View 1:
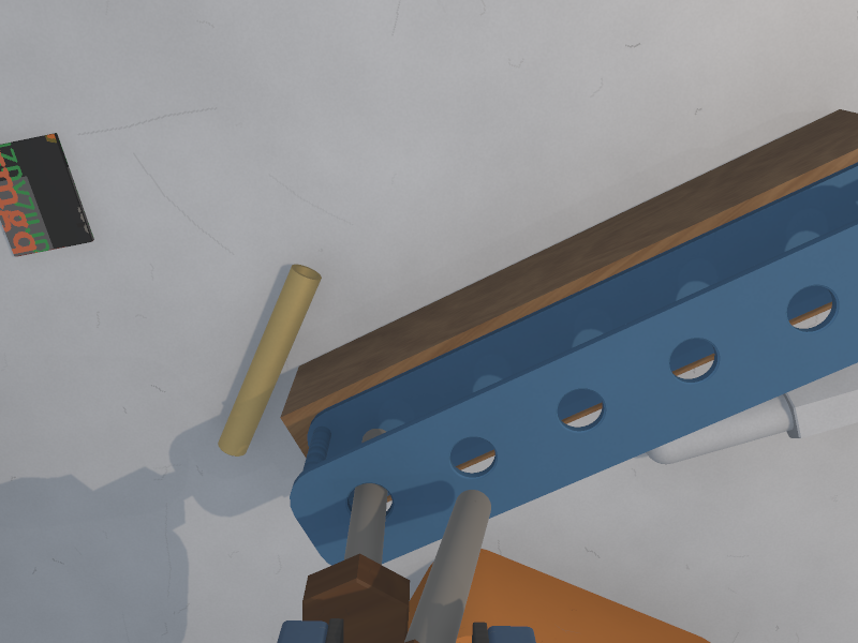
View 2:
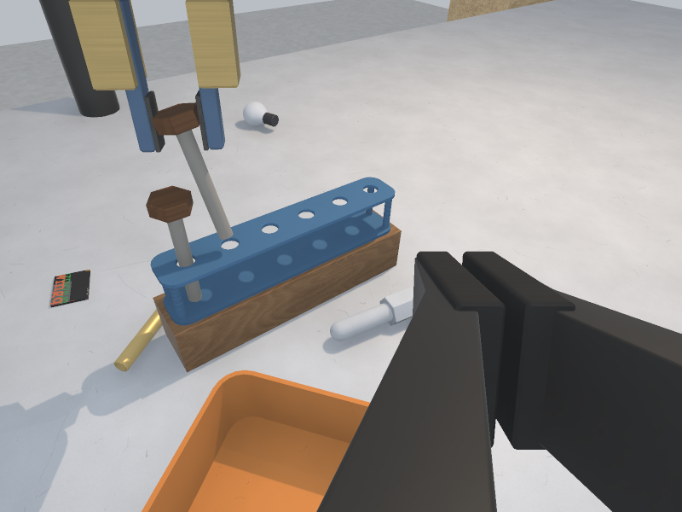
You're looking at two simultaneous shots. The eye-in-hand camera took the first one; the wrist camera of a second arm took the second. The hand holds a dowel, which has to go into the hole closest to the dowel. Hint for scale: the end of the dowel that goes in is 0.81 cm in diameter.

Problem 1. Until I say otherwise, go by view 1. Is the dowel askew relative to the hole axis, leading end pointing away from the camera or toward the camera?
away

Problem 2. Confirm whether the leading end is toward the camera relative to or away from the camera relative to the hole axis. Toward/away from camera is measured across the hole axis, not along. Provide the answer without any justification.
away

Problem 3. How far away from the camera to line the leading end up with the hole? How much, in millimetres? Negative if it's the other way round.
-6.0

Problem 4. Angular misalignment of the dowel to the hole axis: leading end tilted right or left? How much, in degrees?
right, 11 degrees

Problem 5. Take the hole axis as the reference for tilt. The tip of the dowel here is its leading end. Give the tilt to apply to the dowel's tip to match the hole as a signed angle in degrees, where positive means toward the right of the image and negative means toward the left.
-11°

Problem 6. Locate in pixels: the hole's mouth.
[473, 458]

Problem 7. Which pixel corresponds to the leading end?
[473, 506]

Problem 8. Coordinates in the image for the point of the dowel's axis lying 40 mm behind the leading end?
[440, 608]

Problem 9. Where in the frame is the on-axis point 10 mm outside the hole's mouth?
[475, 481]

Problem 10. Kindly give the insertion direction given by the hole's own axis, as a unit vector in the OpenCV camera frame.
[0.00, -0.35, 0.94]

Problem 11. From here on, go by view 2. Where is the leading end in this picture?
[226, 235]

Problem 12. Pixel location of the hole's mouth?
[229, 243]

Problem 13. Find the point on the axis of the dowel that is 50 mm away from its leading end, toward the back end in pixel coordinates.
[193, 155]

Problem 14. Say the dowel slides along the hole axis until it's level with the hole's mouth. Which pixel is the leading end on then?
[228, 249]

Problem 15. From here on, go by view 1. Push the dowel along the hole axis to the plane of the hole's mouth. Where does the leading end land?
[470, 481]

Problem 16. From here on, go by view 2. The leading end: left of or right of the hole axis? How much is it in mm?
left, 1.1 mm

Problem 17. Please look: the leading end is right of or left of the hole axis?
left
